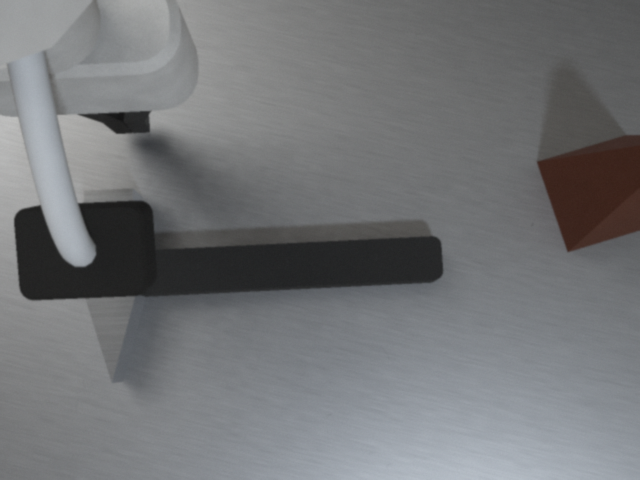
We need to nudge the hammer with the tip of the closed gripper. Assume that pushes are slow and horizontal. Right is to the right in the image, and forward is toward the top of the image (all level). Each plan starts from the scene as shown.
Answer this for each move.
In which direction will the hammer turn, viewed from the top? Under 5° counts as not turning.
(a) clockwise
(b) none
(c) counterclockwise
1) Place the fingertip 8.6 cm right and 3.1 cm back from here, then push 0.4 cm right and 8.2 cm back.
a
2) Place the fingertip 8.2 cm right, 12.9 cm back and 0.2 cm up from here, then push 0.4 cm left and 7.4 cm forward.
c
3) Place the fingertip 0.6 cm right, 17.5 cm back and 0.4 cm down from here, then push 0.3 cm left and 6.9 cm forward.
a
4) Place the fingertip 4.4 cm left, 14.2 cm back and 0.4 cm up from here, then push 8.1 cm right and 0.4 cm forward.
c
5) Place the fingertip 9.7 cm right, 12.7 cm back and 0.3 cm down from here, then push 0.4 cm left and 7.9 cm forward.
c
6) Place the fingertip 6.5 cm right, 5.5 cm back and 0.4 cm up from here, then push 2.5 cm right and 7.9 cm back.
a
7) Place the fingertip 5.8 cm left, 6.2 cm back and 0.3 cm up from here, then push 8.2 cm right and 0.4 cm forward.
a
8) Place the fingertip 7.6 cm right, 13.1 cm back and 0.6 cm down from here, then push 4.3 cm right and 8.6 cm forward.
c
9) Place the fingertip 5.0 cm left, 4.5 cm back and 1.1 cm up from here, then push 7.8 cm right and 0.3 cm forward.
a
